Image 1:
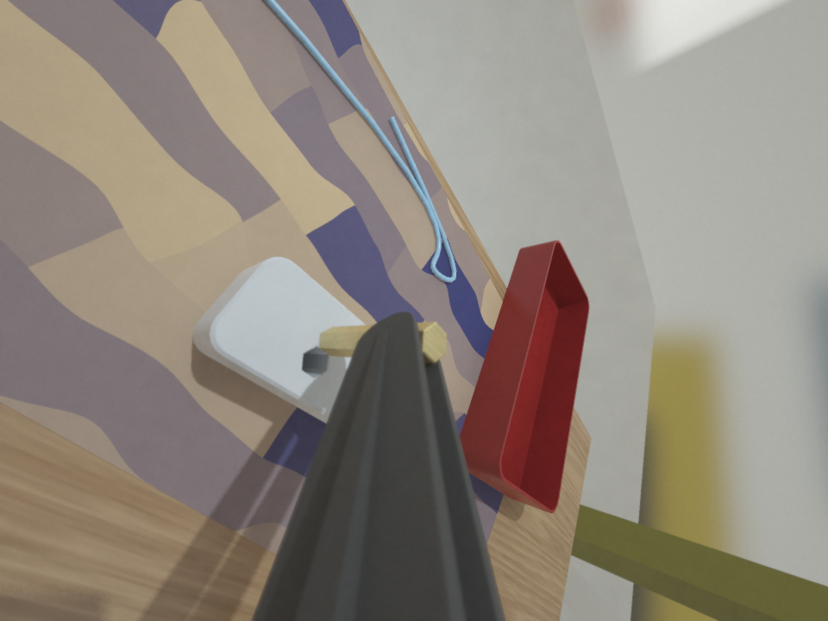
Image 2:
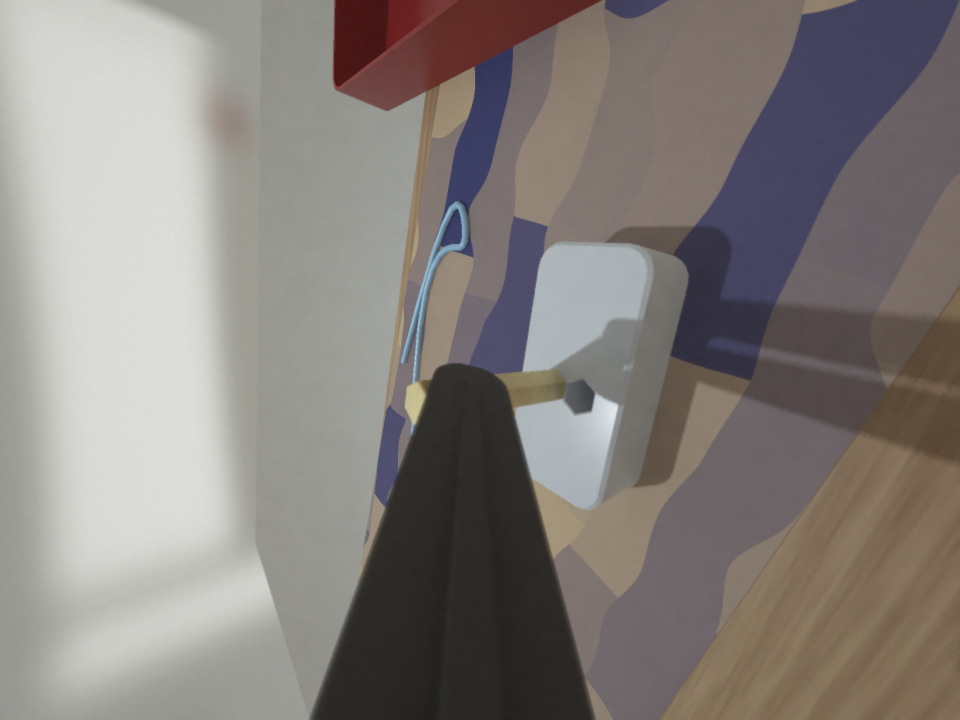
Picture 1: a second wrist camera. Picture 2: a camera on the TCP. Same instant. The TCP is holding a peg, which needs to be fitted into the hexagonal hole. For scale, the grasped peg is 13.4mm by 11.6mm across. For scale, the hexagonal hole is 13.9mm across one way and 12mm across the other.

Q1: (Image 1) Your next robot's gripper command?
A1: Shift the peg 9.6 mm down in the image and 6.5 mm toward the camera. Then guide it straight in.
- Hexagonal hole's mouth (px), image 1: (316, 362)
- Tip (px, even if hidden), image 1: (331, 341)
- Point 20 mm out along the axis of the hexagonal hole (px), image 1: (340, 364)
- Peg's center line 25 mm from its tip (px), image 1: (364, 341)
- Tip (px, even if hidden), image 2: (553, 385)
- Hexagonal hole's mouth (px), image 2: (578, 397)
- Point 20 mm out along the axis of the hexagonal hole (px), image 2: (544, 404)
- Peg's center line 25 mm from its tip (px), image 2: (508, 391)
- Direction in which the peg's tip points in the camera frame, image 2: [0.75, -0.04, 0.66]
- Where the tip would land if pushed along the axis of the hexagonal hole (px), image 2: (554, 385)
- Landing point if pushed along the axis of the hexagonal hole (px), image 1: (330, 341)
